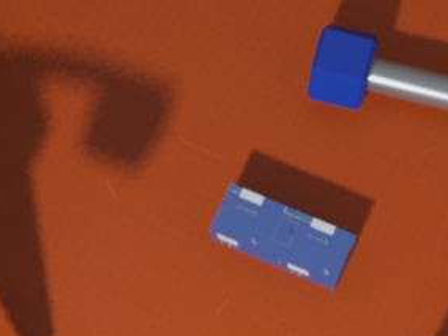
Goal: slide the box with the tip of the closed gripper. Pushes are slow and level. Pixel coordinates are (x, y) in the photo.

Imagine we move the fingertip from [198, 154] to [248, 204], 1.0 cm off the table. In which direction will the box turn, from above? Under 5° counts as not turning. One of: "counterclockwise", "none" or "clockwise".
none
